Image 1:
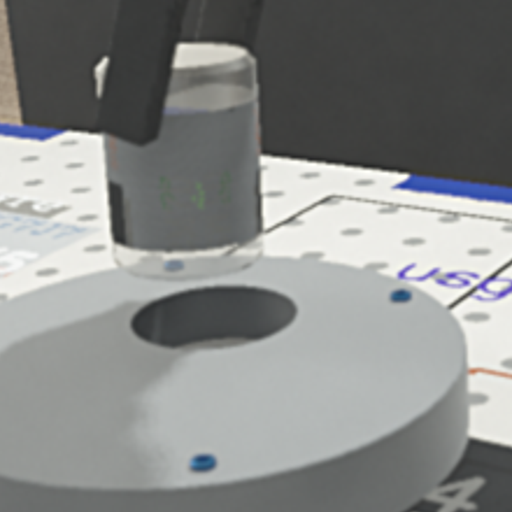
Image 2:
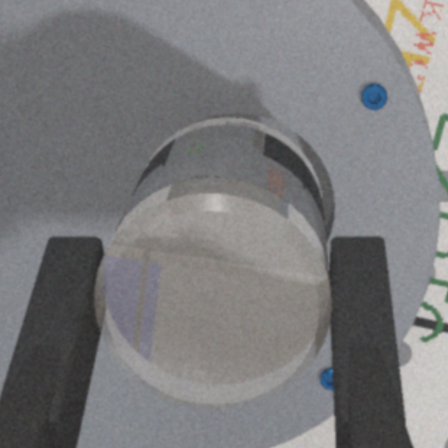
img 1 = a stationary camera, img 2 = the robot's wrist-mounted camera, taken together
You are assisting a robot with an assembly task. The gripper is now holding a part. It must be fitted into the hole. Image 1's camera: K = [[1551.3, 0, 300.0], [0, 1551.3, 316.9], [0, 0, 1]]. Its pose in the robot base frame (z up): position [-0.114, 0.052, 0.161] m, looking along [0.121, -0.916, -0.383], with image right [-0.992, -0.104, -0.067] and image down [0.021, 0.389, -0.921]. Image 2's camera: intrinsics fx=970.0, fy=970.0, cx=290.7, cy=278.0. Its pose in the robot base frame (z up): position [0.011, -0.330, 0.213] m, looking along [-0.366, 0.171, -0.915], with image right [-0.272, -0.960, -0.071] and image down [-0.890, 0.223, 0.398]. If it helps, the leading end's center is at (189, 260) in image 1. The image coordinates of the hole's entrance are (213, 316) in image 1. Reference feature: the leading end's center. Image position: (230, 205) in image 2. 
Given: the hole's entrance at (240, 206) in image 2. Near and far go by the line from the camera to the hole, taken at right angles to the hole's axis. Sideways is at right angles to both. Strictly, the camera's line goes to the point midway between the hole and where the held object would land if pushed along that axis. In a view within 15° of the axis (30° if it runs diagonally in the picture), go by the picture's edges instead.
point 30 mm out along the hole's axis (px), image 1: (202, 197)
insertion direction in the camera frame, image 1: [0.07, 0.92, 0.38]
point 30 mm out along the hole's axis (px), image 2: (220, 260)
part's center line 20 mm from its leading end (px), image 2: (224, 242)
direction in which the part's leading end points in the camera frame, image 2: [0.00, -0.40, 0.92]
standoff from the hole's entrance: 13.8 mm
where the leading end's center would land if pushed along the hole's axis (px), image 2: (239, 183)
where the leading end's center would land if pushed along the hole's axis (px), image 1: (194, 314)
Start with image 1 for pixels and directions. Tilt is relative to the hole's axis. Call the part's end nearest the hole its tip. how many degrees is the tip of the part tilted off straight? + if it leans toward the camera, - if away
+4°
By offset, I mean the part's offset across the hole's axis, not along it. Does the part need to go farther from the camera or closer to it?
Closer to the camera, by 2.2 mm.
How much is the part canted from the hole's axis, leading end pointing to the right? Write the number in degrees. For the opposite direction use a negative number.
-2
